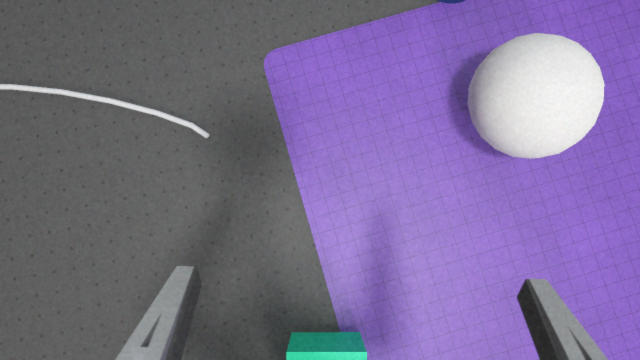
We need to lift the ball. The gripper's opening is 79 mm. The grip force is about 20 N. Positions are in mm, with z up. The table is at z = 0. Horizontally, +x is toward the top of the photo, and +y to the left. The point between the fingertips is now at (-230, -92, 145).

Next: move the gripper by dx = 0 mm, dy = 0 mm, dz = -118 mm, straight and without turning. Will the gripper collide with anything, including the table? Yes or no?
No

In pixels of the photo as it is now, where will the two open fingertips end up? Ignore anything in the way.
(262, 248) and (417, 253)
